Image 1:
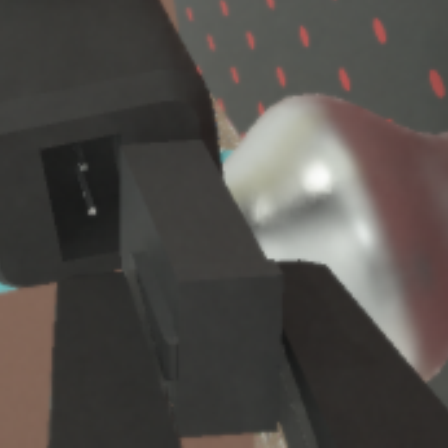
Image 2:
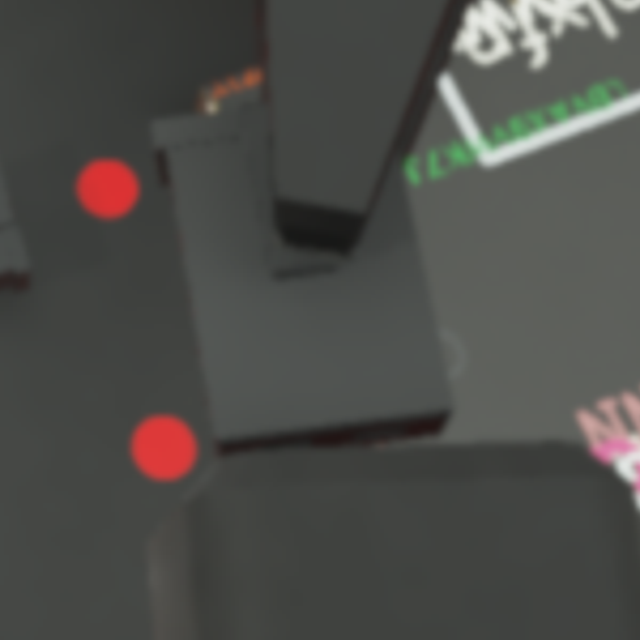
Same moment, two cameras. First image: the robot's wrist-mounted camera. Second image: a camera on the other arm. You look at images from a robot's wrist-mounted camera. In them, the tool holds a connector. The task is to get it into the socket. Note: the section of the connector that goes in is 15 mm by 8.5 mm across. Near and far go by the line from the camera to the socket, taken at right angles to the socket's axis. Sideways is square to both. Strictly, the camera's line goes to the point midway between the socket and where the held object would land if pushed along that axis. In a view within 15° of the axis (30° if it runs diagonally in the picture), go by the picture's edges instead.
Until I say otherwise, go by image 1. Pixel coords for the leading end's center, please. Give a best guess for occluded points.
(160, 203)

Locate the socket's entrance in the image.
(91, 198)

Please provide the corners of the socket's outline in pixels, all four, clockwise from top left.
(39, 149), (120, 133), (141, 246), (62, 261)

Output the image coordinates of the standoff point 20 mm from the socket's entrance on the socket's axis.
(139, 345)

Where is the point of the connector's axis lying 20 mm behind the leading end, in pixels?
(222, 342)

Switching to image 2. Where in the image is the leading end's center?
(332, 440)

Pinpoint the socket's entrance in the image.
(371, 476)

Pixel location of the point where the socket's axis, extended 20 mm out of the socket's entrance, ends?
(330, 162)

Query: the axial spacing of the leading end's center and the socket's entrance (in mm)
3.4 mm

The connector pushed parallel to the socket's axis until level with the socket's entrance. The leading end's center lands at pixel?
(339, 493)

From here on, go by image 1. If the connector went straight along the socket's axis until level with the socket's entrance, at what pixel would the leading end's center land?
(151, 182)

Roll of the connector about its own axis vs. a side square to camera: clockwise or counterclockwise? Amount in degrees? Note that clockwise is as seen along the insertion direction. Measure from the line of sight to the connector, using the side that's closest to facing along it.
Clockwise, 21°

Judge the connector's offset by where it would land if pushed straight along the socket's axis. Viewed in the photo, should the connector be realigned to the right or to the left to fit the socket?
Left

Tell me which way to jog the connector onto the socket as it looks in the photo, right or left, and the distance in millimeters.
Left, 6.8 millimeters

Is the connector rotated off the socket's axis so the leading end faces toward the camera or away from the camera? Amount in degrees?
Away, 4°

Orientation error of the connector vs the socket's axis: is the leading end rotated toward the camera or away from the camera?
Away

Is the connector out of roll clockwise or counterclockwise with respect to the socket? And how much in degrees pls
Clockwise, 9°

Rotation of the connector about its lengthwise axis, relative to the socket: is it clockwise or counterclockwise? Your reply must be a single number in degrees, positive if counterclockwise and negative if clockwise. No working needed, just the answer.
-9
